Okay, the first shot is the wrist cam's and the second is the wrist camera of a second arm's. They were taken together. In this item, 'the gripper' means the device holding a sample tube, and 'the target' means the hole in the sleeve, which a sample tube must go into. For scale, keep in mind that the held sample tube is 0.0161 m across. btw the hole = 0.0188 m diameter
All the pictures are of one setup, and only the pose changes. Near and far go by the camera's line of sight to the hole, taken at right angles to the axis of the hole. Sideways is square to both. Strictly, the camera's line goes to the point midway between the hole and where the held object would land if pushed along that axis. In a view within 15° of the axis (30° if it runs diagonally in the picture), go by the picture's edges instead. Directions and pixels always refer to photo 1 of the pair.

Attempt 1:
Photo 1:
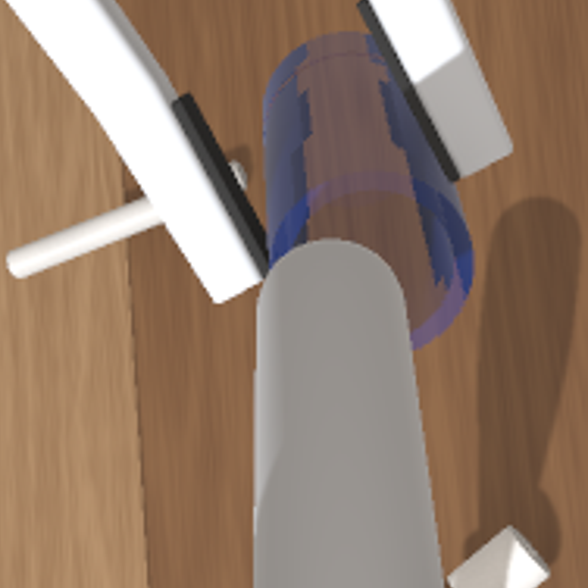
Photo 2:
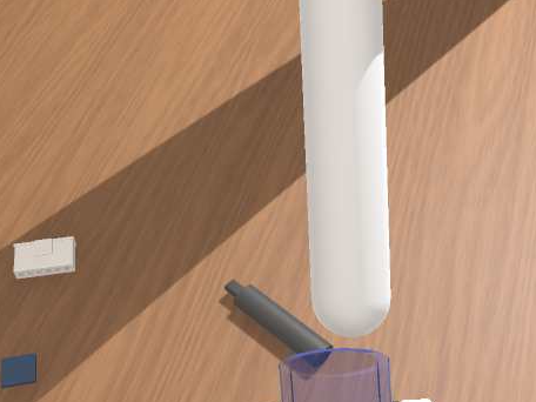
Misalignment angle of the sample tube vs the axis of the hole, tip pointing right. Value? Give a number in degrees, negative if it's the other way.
+1
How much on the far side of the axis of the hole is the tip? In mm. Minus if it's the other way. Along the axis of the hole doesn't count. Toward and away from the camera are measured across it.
-1.3
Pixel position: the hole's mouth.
[371, 267]
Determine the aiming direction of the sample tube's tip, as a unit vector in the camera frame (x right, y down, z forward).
[0.05, -0.42, 0.90]

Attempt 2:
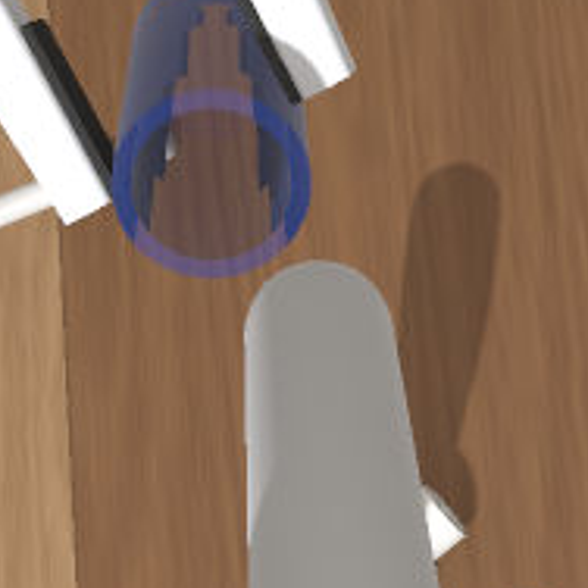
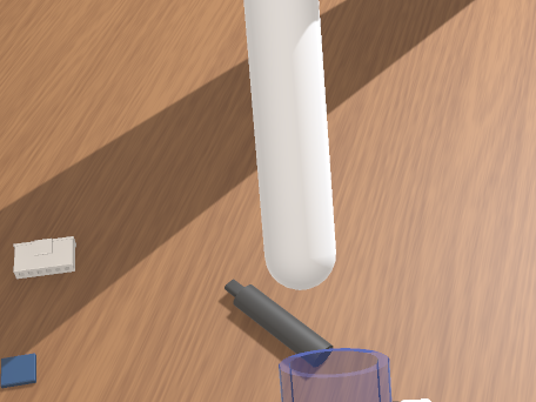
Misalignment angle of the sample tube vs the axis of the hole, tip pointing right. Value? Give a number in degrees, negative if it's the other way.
0
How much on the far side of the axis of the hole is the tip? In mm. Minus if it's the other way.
+10.1
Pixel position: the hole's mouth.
[211, 185]
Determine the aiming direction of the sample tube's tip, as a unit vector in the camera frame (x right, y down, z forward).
[0.04, -0.39, 0.92]

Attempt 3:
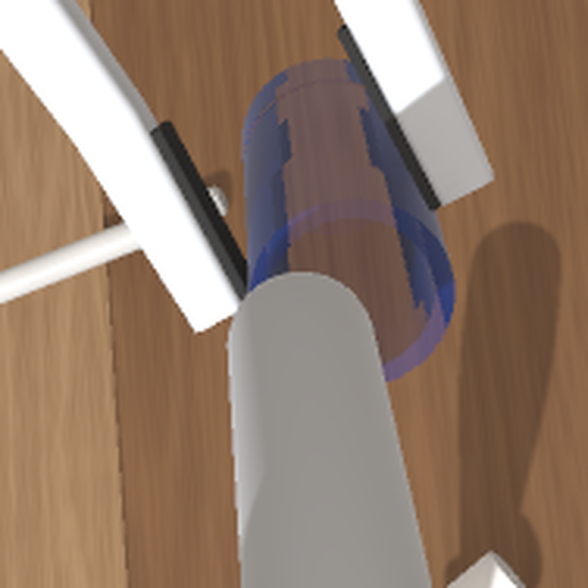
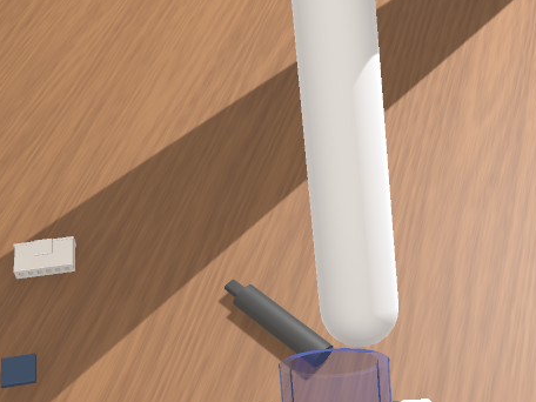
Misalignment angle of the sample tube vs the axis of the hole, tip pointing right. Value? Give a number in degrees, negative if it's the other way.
-1
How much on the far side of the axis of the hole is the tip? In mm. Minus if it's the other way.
+0.3
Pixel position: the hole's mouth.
[352, 295]
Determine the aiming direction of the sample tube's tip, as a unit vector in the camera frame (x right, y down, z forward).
[0.02, -0.37, 0.93]

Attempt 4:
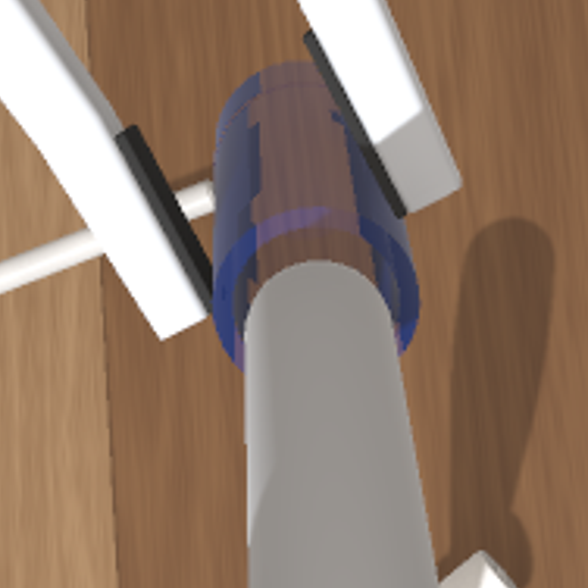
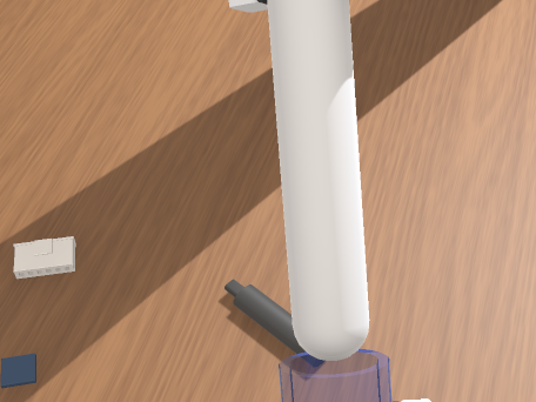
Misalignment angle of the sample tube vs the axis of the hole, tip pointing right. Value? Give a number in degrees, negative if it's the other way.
0
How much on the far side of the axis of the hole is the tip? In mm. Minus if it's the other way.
0.0
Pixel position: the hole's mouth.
[315, 304]
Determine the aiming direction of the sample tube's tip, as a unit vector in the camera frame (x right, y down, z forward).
[0.04, -0.39, 0.92]

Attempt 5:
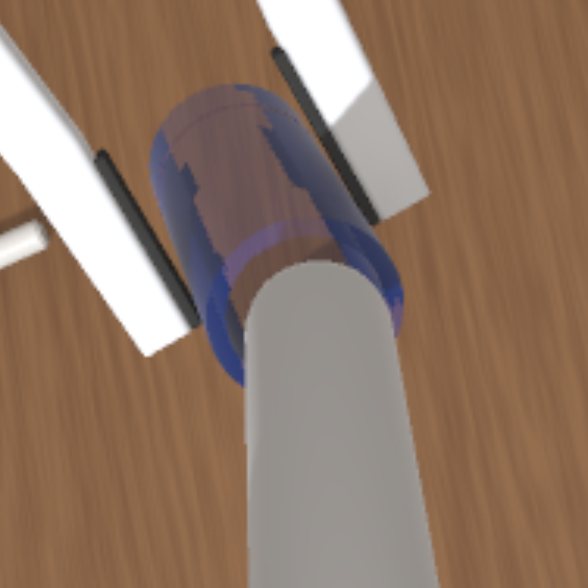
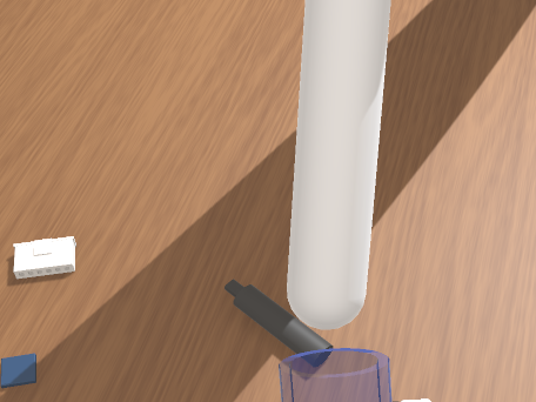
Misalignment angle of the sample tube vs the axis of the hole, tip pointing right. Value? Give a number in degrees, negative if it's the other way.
+8
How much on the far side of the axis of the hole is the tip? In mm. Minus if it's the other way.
-3.6
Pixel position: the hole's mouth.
[305, 311]
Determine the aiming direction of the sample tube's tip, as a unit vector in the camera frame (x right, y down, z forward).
[0.04, -0.39, 0.92]

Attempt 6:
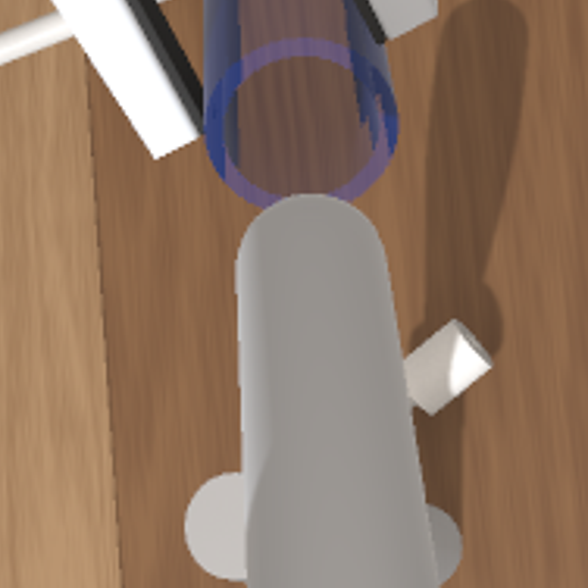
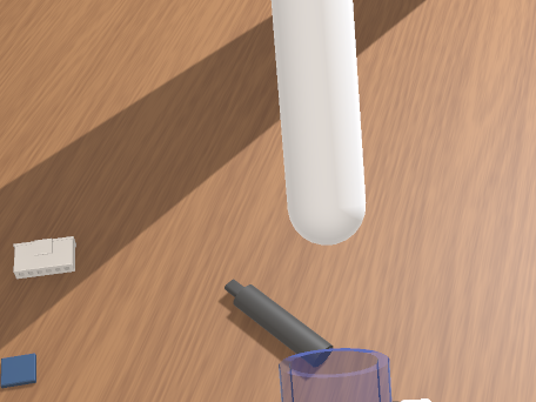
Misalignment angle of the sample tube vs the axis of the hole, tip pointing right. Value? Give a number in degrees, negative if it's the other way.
0
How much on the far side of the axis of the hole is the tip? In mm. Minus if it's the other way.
+1.3
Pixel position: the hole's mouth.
[301, 128]
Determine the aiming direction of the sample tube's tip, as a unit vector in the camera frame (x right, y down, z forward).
[0.02, -0.50, 0.87]
